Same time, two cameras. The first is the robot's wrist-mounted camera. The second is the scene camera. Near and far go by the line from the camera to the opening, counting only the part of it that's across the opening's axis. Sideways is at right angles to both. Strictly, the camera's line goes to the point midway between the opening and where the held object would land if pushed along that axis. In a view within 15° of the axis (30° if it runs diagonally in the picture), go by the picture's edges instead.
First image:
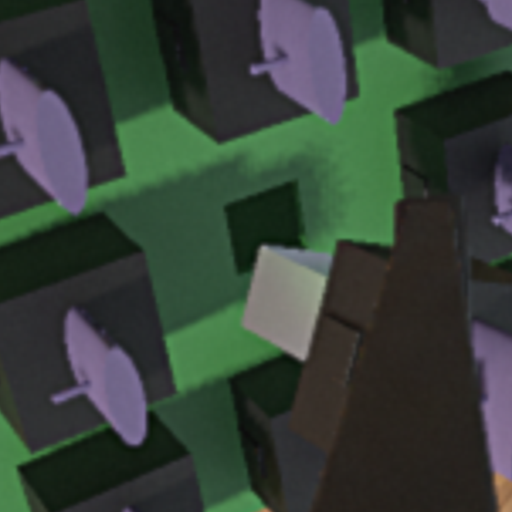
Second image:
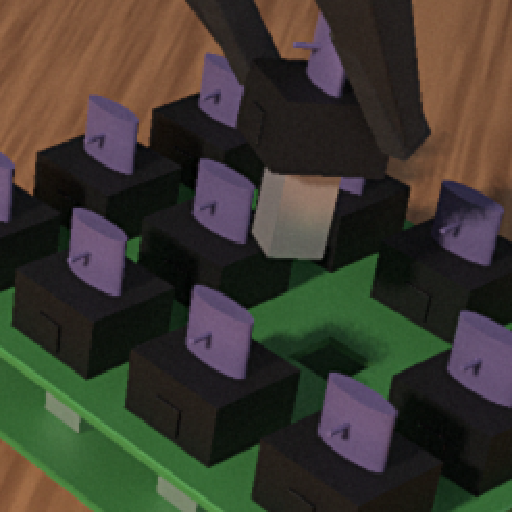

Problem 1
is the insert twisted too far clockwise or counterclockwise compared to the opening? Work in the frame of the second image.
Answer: clockwise
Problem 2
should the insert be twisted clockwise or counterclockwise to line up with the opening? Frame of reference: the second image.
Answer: counterclockwise
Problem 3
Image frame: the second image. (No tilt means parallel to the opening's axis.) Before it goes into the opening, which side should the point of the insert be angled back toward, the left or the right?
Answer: It should be angled back toward the right.
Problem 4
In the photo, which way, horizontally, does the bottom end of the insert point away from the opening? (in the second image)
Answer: Left
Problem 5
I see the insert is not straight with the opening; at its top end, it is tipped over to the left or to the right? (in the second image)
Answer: It is tipped to the right.
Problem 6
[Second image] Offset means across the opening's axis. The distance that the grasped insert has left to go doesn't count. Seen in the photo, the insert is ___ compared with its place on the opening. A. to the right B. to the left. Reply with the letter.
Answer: B
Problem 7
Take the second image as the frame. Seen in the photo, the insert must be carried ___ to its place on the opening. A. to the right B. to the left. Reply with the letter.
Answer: A
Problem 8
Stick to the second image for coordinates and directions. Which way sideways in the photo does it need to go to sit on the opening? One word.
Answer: right
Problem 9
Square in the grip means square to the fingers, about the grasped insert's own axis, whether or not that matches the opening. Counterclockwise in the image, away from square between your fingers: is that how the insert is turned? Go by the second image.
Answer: No
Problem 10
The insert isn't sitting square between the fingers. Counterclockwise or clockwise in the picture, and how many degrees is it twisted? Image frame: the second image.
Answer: Clockwise, 29°
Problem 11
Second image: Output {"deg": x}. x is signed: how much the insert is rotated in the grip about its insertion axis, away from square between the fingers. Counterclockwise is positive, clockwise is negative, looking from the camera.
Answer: {"deg": -29}
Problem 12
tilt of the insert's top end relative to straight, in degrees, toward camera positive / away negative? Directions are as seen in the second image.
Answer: -8°
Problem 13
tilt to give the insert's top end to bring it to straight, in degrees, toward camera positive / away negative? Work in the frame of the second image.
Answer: +8°
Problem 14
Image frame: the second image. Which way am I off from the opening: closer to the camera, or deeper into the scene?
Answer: Closer to the camera.
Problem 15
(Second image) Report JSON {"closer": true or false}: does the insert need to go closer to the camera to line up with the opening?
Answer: {"closer": false}
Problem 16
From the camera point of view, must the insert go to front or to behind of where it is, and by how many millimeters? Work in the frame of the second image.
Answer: To behind, 4.2 mm
